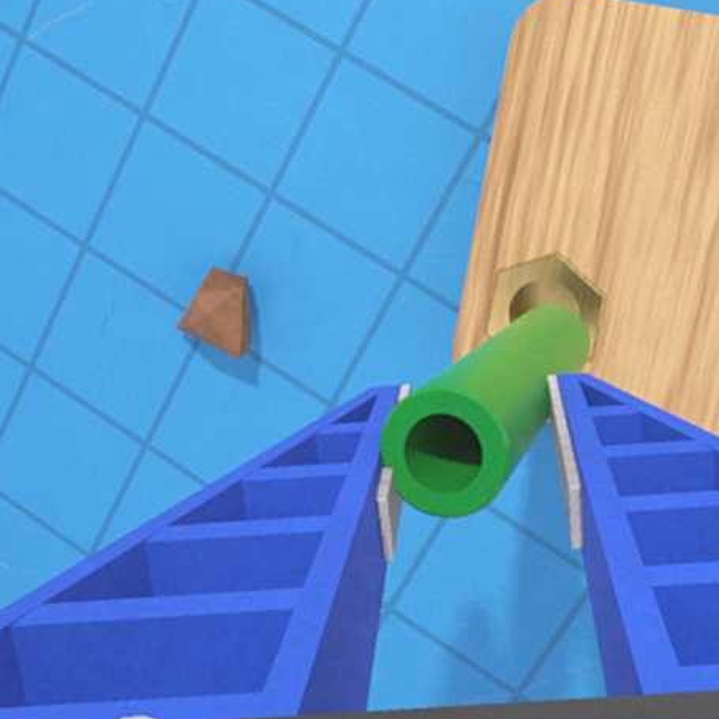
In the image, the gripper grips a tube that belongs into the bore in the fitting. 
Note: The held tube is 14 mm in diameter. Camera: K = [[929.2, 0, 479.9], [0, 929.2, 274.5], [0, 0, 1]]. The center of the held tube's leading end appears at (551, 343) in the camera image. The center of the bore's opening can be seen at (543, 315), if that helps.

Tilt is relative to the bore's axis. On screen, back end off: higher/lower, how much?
Higher, 4°

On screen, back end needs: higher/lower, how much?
Lower, 4°

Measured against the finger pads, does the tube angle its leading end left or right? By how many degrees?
right, 13°

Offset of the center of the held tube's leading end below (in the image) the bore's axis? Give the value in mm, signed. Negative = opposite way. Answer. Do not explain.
1

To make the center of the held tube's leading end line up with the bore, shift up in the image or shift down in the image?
up

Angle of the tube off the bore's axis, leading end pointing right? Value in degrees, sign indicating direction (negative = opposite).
0

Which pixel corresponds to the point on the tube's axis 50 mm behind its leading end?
(487, 407)

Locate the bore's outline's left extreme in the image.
(508, 313)

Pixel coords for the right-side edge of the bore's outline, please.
(579, 316)

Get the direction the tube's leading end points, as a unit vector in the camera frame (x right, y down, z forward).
[0.23, -0.09, 0.97]

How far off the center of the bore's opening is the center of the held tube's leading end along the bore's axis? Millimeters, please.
Unclear from nearly end-on: about 12 to 31 mm. A look from the side would help.

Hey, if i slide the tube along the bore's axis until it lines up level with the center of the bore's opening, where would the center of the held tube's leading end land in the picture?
(566, 321)

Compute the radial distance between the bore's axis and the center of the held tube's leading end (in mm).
5 mm
